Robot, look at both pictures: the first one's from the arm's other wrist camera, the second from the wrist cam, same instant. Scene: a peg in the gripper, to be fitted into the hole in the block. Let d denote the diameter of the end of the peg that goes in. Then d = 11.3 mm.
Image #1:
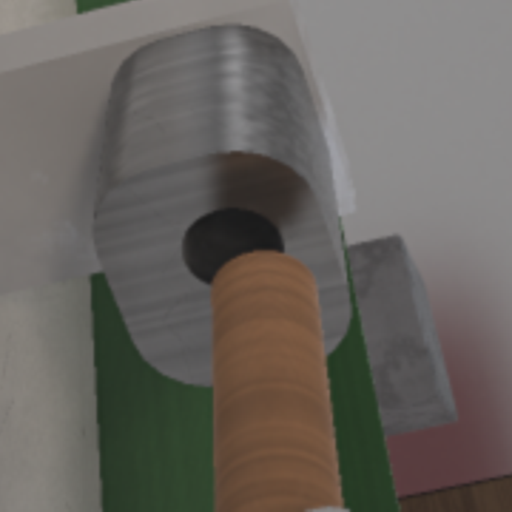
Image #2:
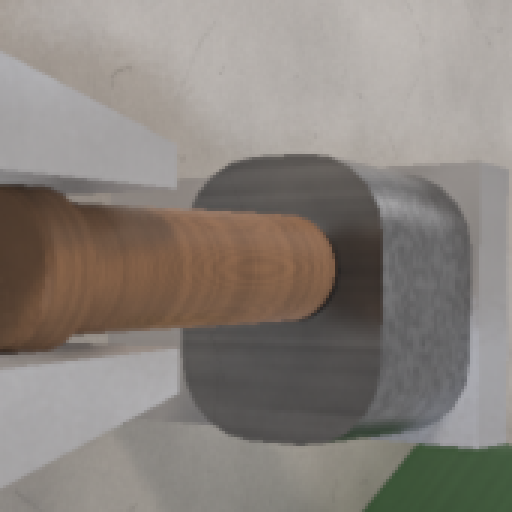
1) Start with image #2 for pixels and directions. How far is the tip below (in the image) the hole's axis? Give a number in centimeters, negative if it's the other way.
0.0

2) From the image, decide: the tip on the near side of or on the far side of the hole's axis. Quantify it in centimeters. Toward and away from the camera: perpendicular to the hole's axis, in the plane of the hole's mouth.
Near side, 0.3 cm

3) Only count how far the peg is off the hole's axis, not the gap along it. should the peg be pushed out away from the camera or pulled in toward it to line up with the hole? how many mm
pushed out away from the camera, 3 mm

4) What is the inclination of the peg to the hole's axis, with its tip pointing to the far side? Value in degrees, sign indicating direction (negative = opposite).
0

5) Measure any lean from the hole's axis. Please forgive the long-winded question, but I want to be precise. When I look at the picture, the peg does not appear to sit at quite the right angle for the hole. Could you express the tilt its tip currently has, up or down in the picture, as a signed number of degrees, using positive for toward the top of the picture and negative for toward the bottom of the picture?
+2°

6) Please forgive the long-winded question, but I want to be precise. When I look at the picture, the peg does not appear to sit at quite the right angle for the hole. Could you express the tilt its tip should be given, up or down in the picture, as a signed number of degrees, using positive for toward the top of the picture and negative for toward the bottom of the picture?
-2°
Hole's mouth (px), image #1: (232, 249)
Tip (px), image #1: (263, 291)
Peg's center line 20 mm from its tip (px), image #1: (275, 467)
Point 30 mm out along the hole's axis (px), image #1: (238, 497)
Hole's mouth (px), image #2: (292, 271)
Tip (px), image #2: (287, 267)
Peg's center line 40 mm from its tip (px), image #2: (47, 269)
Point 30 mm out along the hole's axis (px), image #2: (136, 258)
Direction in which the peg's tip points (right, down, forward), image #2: [0.64, 0.00, 0.77]
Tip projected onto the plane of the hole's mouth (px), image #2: (319, 270)
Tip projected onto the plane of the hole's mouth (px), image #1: (261, 242)

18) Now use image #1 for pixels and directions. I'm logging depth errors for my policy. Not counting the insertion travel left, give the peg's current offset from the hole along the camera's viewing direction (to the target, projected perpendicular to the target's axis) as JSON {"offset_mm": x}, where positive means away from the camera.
{"offset_mm": -1}
